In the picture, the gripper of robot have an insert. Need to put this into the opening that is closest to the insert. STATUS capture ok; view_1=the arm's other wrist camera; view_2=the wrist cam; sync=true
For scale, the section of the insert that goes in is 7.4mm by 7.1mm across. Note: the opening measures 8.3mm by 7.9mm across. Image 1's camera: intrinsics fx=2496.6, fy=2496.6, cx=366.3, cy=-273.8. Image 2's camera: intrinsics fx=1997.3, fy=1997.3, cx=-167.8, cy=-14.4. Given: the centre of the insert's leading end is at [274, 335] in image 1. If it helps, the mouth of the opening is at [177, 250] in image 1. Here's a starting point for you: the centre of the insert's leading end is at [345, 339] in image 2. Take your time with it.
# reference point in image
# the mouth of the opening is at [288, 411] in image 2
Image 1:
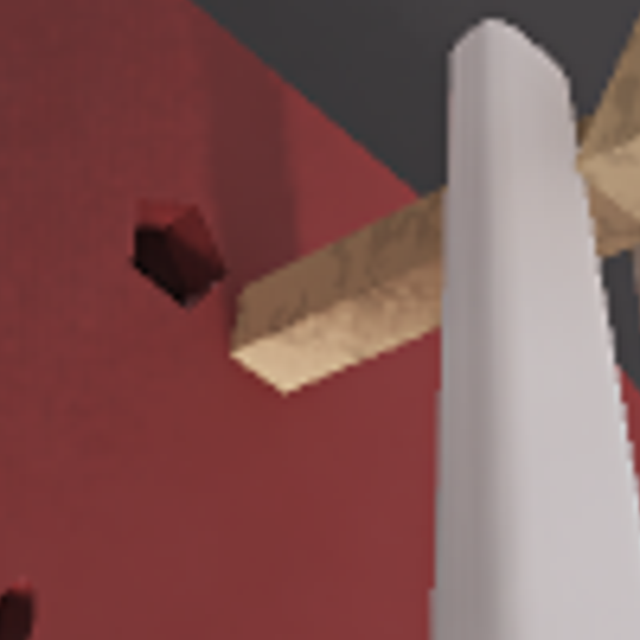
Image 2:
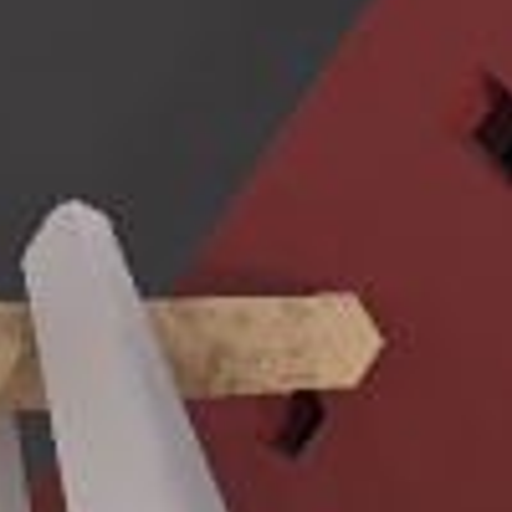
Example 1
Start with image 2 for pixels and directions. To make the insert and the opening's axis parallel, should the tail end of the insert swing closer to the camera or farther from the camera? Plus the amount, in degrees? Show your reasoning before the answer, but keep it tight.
Tip at [345, 339]
30 mm back along its center line: [111, 350]
If it were straight, that would be at [74, 257]
The difference has a component of 48.4 px closer to the camera
At about 8.7 px/mm, that's 48.4 / 8.7 = 5.6 mm
Its tail end leans asin(5.6 / 30) = 11° that way, so its tip points farther from the camera
Answer: farther, 11°
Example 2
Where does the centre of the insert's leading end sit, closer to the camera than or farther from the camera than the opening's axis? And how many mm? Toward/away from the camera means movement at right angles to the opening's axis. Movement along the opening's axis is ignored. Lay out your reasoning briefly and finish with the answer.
Image 2: tip at [345, 339], opening at [288, 411]
Image 1: tip at [274, 335], opening at [177, 250]
Let g be the gap along the axis, d the offset away from image 2's camera, and s the offset downward in image 2
s ≈ -7.1 mm
In image 2 it looks -3.2 mm out along the axis: 0.7 g + 0.72 d + 0.02 s = -3.2
In image 1 it looks 8.4 mm across the axis (down is positive): -0.81 d - 0.59 s = 8.4
Solving: g = 1.0 mm, d = -5.2 mm
Answer: closer, 5.2 mm
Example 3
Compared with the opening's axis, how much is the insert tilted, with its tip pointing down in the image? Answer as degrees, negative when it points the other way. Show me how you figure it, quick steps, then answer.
Tip at [345, 339]
30 mm back along its center line: [111, 350]
If it were straight, that would be at [74, 257]
The difference has a component of 79.5 px down in the image
At about 13.49 px/mm, that's 79.5 / 13.49 = 5.9 mm
Its tail end leans asin(5.9 / 30) = 11° that way, so its tip points up in the image
Answer: -11
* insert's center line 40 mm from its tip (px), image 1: [602, 184]
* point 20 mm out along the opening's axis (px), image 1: [365, 129]
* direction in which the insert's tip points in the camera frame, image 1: [-0.49, 0.40, 0.78]
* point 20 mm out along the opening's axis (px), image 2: [114, 363]
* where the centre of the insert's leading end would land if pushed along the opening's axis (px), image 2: [353, 341]
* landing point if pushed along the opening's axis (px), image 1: [265, 341]
